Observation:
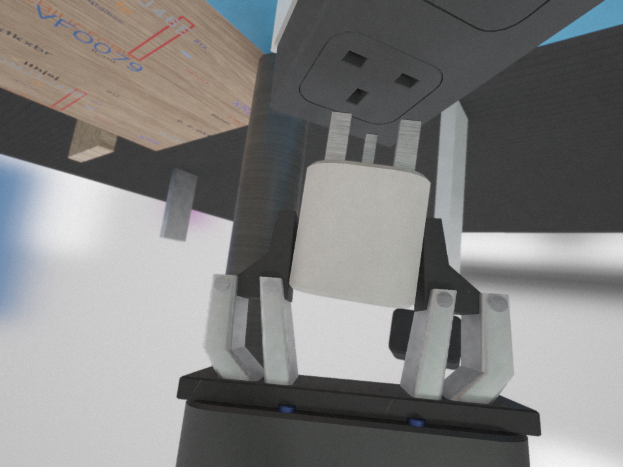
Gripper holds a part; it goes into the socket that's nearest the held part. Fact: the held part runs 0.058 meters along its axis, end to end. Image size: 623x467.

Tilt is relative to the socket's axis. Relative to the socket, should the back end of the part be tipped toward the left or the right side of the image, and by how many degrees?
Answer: Toward the right side, 5 degrees

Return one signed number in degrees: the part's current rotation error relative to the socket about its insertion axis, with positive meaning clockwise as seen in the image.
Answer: -27

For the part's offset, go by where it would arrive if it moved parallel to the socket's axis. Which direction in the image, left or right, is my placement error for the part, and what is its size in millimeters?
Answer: Right, 3.0 mm

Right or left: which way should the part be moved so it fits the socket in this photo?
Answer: left

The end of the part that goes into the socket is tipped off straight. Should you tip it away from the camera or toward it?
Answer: away

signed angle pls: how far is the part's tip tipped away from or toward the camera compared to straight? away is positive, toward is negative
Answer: -9°

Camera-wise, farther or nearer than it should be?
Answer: Nearer
